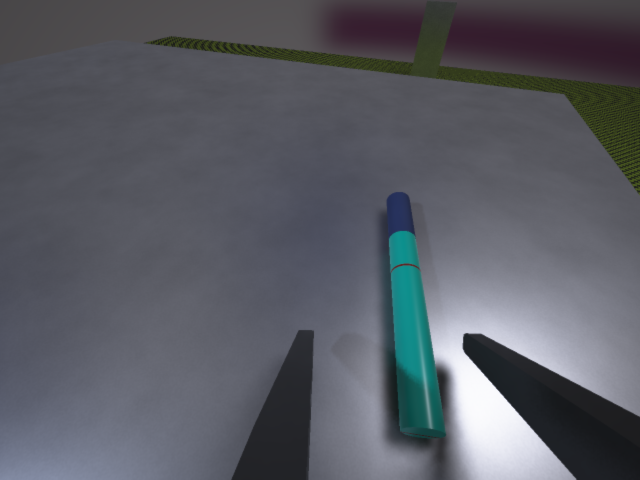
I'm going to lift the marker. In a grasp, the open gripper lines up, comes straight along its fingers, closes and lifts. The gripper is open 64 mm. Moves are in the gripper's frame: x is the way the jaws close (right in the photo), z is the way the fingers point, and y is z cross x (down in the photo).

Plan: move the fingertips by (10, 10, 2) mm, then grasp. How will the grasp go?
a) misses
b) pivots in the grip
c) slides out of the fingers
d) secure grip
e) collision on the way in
d

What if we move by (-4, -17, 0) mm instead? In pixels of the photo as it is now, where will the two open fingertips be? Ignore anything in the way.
(305, 299) and (456, 302)

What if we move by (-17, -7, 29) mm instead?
(282, 299) and (402, 302)

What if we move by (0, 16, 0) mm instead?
(313, 374) and (460, 376)
